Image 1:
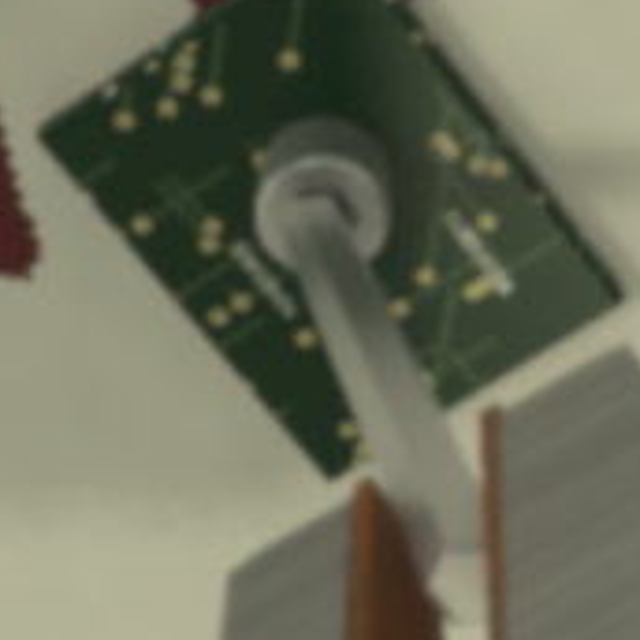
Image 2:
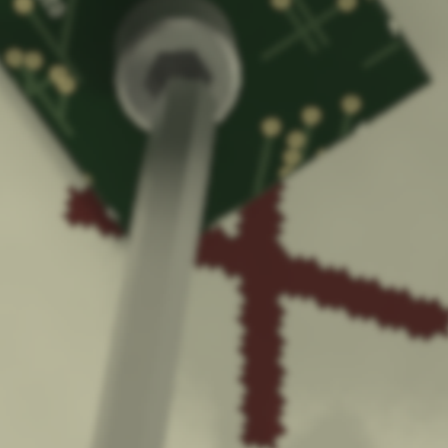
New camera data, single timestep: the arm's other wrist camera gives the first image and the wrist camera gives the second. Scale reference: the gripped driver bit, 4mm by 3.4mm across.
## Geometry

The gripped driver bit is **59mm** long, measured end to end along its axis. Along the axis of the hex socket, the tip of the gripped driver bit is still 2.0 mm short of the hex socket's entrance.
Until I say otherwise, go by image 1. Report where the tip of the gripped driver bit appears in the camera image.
(313, 225)
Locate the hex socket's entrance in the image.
(322, 219)
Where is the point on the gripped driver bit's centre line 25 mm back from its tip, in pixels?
(368, 347)
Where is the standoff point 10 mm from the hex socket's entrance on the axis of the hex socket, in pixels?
(318, 300)
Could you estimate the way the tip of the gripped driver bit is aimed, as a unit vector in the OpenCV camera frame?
[-0.15, -0.35, 0.92]
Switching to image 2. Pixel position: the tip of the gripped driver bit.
(187, 101)
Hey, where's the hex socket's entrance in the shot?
(178, 80)
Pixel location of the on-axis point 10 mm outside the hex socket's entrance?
(186, 138)
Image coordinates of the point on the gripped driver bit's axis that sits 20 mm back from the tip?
(154, 290)
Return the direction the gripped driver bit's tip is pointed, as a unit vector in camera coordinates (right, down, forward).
[0.12, -0.70, 0.70]
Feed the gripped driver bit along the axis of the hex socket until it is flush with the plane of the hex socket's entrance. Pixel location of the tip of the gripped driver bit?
(185, 90)
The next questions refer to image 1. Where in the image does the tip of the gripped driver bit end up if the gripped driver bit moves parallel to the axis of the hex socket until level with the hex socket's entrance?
(314, 210)
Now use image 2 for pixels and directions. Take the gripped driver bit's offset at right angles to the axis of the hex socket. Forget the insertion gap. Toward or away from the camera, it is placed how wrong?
Too far away from the camera
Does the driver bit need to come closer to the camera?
Yes.
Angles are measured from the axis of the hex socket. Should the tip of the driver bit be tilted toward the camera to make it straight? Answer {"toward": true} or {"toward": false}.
{"toward": false}
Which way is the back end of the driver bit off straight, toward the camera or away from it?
Away from the camera, by 11°.
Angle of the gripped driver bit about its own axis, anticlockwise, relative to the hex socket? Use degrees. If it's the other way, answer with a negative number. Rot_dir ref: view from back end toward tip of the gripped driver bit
-2
